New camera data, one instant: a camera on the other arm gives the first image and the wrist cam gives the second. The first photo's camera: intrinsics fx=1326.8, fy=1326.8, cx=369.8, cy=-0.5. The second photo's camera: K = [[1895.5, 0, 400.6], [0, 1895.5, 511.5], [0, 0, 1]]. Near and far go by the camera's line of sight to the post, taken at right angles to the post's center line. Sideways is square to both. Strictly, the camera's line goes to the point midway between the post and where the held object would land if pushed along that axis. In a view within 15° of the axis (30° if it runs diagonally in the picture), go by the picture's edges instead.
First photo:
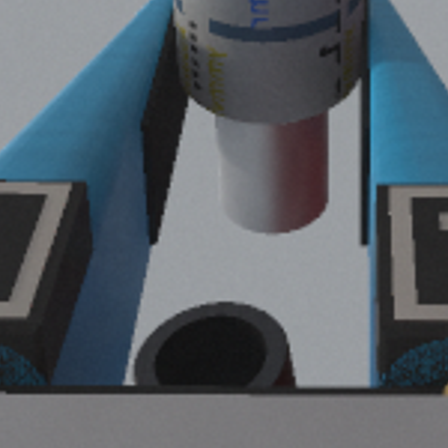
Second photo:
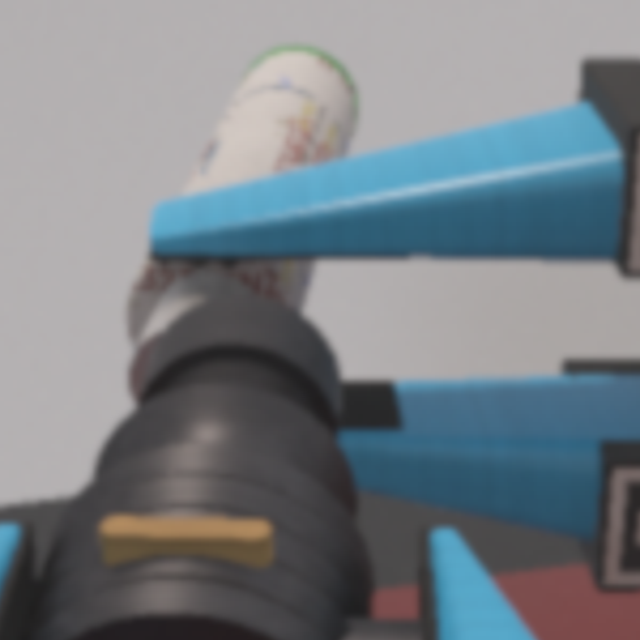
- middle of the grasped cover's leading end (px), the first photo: (210, 357)
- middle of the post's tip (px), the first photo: (274, 195)
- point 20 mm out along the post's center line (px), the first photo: (278, 313)
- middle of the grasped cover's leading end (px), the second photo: (244, 382)
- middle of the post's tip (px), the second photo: (186, 382)
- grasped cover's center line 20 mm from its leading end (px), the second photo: (226, 489)
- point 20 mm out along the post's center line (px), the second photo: (156, 457)
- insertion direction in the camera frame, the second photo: [0.05, -0.43, 0.90]
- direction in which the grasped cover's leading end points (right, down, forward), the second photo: [0.01, -0.54, 0.84]
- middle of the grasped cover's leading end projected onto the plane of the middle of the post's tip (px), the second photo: (265, 318)
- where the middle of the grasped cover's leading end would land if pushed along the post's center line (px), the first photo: (202, 247)
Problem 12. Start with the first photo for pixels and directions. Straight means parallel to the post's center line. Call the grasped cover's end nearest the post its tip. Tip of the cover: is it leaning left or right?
Left.
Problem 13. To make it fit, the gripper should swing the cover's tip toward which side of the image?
Right
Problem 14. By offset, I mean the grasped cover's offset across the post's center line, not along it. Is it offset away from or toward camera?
Toward
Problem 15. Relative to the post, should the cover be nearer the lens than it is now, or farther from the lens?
Farther
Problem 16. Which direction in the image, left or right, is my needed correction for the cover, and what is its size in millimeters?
Right, 8.6 mm
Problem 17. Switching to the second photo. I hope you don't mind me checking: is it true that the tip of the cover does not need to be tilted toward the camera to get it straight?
Yes
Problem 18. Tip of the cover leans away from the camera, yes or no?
No
